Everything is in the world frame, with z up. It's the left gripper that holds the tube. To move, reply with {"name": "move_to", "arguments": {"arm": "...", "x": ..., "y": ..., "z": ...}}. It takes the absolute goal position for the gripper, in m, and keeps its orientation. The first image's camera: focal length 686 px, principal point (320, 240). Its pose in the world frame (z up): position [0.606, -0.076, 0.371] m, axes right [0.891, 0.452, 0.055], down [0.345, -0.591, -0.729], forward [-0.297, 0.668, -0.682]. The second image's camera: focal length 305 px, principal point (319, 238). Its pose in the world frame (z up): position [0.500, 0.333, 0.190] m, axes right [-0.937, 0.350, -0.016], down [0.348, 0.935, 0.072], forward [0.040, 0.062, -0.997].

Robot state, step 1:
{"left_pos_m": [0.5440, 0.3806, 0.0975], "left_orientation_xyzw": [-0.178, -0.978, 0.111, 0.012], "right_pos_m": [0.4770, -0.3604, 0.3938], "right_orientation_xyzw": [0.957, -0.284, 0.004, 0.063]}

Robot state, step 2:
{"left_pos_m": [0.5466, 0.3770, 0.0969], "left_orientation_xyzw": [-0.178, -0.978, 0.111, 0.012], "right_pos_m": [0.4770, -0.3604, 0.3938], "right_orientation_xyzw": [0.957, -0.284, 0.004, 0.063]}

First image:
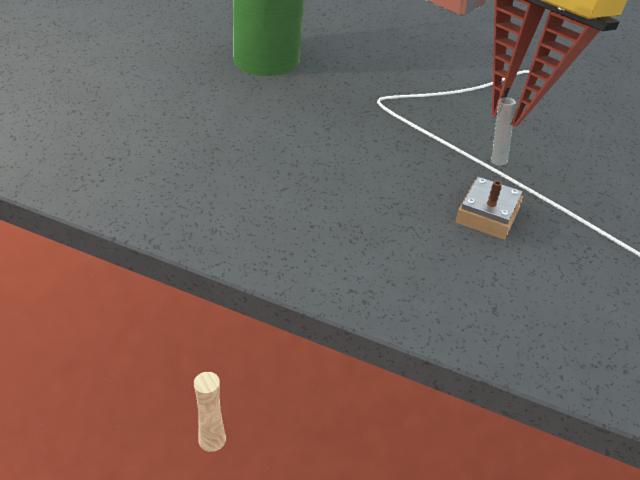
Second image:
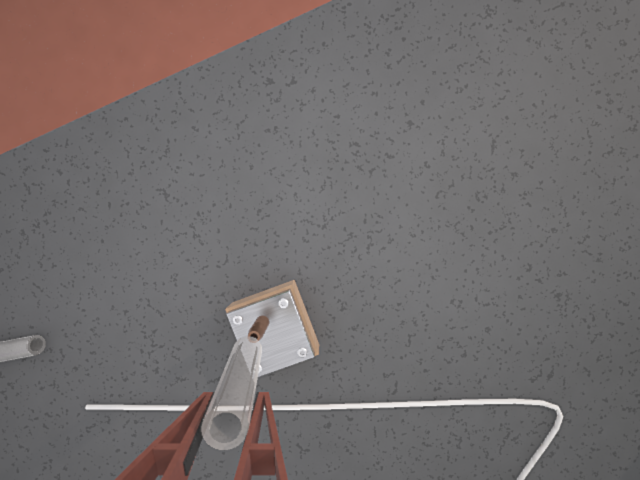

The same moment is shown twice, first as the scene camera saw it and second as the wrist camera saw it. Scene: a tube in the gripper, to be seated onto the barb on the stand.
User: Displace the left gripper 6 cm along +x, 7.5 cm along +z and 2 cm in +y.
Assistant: {"name": "move_to", "arguments": {"arm": "left", "x": 0.6066, "y": 0.3970, "z": 0.1719}}
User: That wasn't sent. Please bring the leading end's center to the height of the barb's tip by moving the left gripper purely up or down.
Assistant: {"name": "move_to", "arguments": {"arm": "left", "x": 0.5466, "y": 0.3770, "z": 0.0755}}
